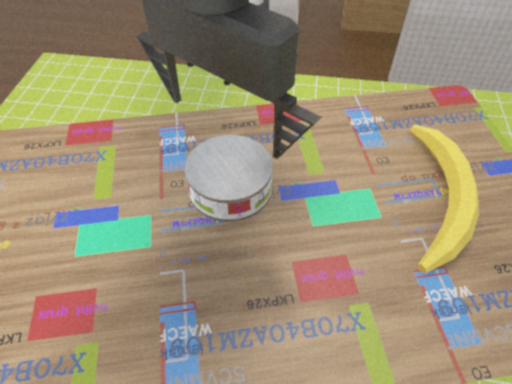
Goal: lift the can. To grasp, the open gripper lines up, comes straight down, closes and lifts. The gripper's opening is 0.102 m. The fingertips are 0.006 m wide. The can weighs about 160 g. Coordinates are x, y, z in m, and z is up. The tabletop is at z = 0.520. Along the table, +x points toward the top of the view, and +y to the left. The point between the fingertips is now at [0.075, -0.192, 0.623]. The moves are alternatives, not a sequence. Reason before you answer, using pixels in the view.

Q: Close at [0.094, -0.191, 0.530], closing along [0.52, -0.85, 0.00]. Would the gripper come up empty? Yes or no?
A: Open fingertips: [184, 203] and [272, 163]
Their height above the table: 0.010 m
Way in: clear.
The fingers overlap it by 0.025 m from their tips.
Width at the pads: 0.084 m
Once gripped, the pads press on it head-on.
Weight: about 160 g
Center of mass: [229, 177], 0.001 m horizontally from the middle of where it's gripped
The pads can hold that.
Answer: No

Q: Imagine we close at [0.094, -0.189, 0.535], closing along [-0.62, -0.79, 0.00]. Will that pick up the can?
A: Open fingertips: [190, 156] and [267, 204]
Their height above the table: 0.015 m
Way in: clear.
The fingers overlap it by 0.020 m from their tips.
Width at the pads: 0.084 m
Once gripped, the pads press on it head-on.
Weight: about 160 g
Center of mass: [229, 177], 0.003 m horizontally from the middle of where it's gripped
The pads can hold that.
Answer: Yes.

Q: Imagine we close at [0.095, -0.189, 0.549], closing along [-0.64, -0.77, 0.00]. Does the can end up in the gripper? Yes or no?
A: Open fingertips: [190, 145] and [266, 195]
Their height above the table: 0.029 m
Way in: clear.
The fingers overlap it by 0.006 m from their tips.
Width at the pads: 0.084 m
Once gripped, the pads press on it head-on.
Weight: about 160 g
Center of mass: [229, 177], 0.001 m horizontally from the middle of where it's gripped
The pads can hold that.
Answer: Yes

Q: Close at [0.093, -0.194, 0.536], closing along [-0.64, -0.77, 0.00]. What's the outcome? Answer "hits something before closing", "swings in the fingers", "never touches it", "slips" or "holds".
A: Open fingertips: [196, 156] and [272, 206]
Their height above the table: 0.016 m
Way in: clear.
The fingers overlap it by 0.019 m from their tips.
Width at the pads: 0.084 m
Once gripped, the pads press on it head-on.
Weight: about 160 g
Center of mass: [229, 177], 0.001 m horizontally from the middle of where it's gripped
The pads can hold that.
Answer: holds

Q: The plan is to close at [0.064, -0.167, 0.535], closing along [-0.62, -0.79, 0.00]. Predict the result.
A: Open fingertips: [166, 178] and [245, 230]
Their height above the table: 0.015 m
Way in: clear.
The fingers overlap it by 0.020 m from their tips.
They meet a corner or a slope.
That's too steep for friction to hold.
Answer: It slips out as the fingers close.

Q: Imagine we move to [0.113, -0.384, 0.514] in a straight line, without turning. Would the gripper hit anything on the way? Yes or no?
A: Path of the gripper's tip: [224, 126] to [411, 177]
Height above the table: 0.103 m to -0.006 m
After 0.196 m, a finger hits the banana at [449, 195].
Answer: Yes
